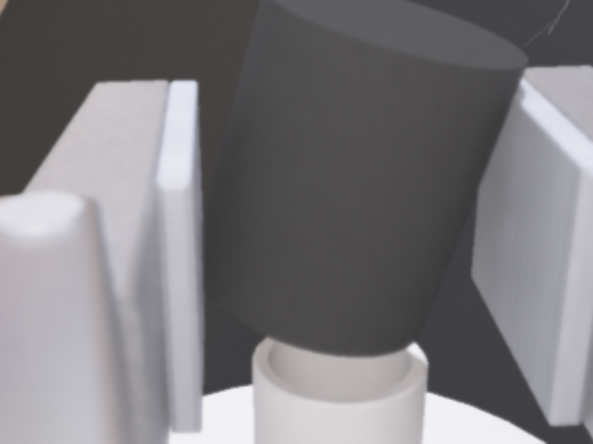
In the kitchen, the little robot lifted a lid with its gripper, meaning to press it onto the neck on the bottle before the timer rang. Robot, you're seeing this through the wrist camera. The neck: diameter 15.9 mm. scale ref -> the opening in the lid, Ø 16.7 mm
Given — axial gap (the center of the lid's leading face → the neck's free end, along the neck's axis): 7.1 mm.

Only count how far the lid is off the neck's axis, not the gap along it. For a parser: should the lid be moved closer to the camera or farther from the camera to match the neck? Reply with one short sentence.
It should be moved farther from the camera.
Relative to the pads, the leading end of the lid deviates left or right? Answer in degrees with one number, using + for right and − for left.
-16
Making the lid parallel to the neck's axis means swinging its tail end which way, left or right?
left
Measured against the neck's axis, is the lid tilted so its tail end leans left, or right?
right
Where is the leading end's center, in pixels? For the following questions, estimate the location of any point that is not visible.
(306, 291)
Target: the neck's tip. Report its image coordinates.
(339, 357)
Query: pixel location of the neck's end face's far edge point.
(338, 316)
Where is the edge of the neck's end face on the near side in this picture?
(339, 405)
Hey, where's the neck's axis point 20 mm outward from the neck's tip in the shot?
(344, 150)
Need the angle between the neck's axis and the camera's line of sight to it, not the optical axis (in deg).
59°
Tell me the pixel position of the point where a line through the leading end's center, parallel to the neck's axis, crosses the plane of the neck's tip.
(305, 361)
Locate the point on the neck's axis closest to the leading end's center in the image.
(340, 288)
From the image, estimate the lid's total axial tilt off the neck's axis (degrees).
16°
